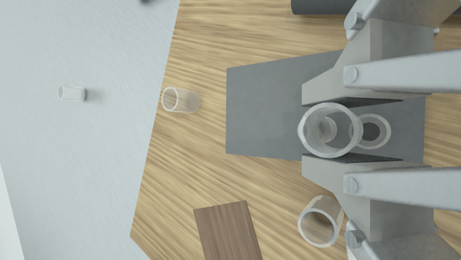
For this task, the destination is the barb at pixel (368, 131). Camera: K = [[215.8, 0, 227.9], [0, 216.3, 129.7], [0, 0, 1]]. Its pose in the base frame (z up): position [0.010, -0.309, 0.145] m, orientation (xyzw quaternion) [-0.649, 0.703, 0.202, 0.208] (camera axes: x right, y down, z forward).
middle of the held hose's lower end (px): (337, 130)
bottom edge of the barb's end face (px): (368, 146)
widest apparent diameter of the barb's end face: 35 px
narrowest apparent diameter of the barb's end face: 29 px
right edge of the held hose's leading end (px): (363, 130)
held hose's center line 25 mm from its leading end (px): (327, 130)
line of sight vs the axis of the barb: 1°
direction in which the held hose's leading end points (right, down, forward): [0.57, 0.00, 0.82]
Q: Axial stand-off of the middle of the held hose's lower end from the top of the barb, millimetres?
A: Can't tell exactly from nearly end-on: roughly 0 to 7 mm. A look from the side would help.
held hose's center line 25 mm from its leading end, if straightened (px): (328, 131)
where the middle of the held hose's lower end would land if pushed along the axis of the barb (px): (337, 130)
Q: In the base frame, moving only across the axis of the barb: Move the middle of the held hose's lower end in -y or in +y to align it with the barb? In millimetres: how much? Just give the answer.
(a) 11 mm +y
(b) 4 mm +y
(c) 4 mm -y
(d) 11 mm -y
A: d
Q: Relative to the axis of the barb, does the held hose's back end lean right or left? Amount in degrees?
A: left, 1°
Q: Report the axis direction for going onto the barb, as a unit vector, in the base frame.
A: [0.00, 0.00, -1.00]
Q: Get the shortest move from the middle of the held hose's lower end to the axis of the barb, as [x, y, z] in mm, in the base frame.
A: [-1.5, -11.3, 0.0]
